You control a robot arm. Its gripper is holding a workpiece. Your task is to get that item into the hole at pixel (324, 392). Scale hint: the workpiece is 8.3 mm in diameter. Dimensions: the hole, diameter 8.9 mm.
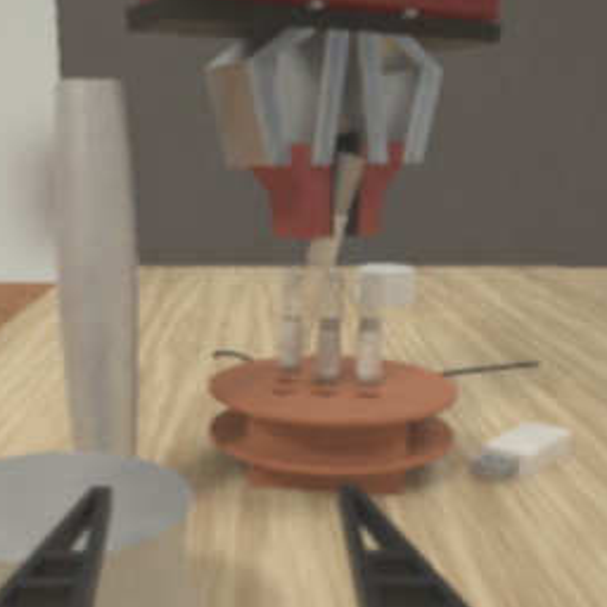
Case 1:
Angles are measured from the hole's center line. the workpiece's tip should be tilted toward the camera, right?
yes
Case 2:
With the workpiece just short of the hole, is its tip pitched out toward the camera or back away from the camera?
Back away from the camera
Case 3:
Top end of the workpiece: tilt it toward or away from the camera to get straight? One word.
away
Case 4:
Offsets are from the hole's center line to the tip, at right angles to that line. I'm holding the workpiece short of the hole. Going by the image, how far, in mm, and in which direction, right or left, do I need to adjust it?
10.8 mm, right
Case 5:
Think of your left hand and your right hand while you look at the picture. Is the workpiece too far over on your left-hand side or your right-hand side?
It's too far over on the left-hand side.
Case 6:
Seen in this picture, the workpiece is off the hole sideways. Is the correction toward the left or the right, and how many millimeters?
Toward the right, 10.8 mm
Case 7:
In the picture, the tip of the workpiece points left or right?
left
